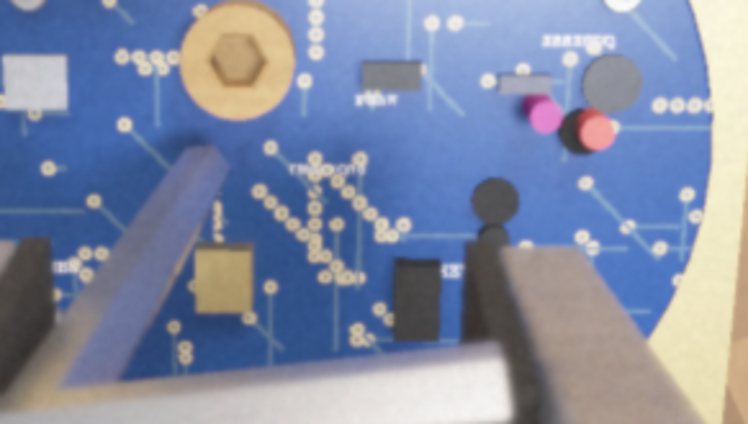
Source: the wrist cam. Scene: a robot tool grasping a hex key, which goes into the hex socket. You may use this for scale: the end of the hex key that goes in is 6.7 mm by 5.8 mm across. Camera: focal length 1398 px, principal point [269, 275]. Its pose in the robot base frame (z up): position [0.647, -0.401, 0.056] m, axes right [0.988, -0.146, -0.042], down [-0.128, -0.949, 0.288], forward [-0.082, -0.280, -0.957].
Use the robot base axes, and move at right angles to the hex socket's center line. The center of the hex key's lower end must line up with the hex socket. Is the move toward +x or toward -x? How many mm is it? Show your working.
Move to the right ≈ 3.6 mm, along [0.99, -0.15, 0.00]
Move toward the bottom of the picture ≈ -11.7 mm, along [-0.15, -0.99, 0.00]
x: 3.6 × 0.99 + -11.7 × -0.15 = 5.3 mm
Final answer: +x, 5.3 mm
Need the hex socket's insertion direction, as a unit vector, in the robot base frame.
[0.00, 0.00, -1.00]
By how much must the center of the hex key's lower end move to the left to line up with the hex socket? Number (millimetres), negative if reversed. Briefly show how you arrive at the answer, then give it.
Tip at [203, 169], hex socket at [237, 63]
Gap along the axis ≈ 8.0 mm
Pushed straight in, it lands at [209, 155]
Its miss has a component of 28.6 px to the left
Scale that way ≈ 8.01 px/mm
Offset = 28.6 / 8.01 = 3.6 mm
Final answer: -3.6
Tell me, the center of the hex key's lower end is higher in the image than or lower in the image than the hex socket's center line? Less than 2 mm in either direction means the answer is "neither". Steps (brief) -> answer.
Tip at [203, 169], hex socket at [237, 63]
Gap along the axis ≈ 8.0 mm
Pushed straight in, it lands at [209, 155]
Its miss has a component of 92.8 px toward the bottom of the picture
Scale that way ≈ 7.95 px/mm
Offset = 92.8 / 7.95 = 11.7 mm
Final answer: lower
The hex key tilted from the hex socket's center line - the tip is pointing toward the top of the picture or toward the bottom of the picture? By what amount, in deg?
down, 1 degree
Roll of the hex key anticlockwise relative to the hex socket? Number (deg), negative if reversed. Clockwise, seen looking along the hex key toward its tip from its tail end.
8
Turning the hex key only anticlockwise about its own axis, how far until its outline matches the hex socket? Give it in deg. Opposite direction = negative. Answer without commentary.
-8
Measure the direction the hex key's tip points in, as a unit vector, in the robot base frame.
[0.04, -0.02, -1.00]
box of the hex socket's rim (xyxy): [210, 38, 264, 88]
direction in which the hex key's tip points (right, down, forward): [0.08, -0.28, 0.96]
